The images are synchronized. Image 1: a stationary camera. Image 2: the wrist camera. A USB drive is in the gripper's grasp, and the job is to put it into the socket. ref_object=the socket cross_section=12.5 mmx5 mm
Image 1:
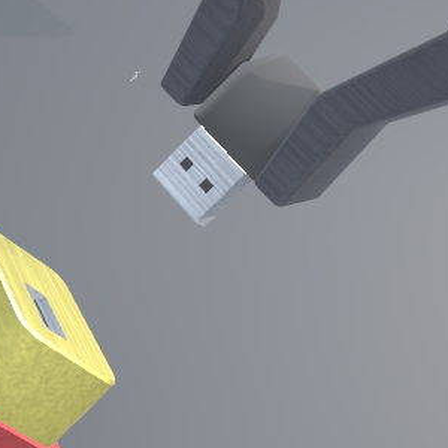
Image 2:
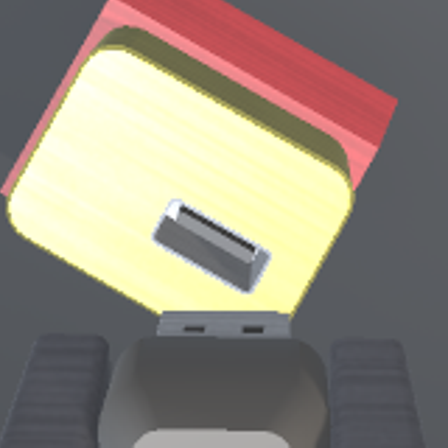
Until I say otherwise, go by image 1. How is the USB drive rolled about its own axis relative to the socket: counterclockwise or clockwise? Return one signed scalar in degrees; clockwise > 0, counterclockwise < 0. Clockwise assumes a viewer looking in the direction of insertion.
-28.8
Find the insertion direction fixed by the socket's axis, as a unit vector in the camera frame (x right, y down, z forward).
[-0.69, 0.71, 0.14]
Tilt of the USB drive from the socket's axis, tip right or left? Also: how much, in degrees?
Left, 0.5°
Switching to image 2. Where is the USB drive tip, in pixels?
(225, 334)
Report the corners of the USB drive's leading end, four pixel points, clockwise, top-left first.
(161, 309), (290, 310), (289, 359), (161, 358)
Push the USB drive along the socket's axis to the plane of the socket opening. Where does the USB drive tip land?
(236, 245)
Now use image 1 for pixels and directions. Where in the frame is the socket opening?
(45, 311)
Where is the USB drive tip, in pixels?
(176, 201)
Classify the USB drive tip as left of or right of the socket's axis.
Right
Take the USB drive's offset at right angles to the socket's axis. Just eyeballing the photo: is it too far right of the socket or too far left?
It's too far right.
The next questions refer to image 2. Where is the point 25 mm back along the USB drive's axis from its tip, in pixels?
(214, 438)
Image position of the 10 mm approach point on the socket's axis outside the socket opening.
(206, 272)
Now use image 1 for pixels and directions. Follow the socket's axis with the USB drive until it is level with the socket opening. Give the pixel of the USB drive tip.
(55, 323)
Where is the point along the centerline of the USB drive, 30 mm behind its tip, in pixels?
(305, 75)
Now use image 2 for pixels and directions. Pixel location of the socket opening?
(211, 246)
